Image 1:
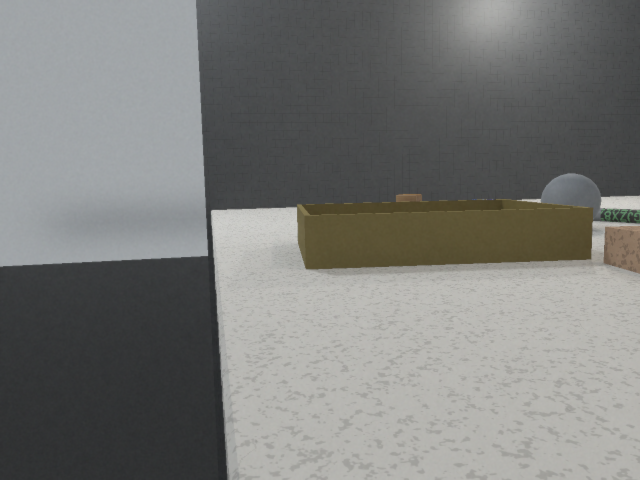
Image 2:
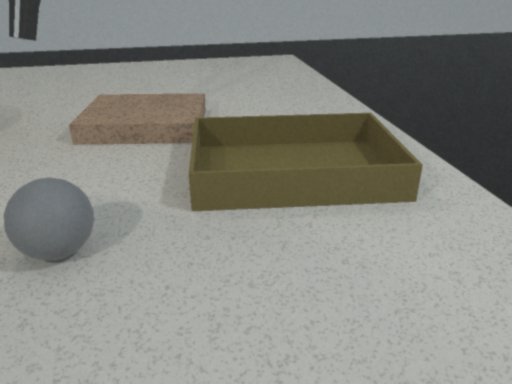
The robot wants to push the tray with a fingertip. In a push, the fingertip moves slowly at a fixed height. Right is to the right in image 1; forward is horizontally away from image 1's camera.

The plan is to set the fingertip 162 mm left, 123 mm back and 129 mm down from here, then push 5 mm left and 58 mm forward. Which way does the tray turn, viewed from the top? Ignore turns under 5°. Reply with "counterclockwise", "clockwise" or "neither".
counterclockwise
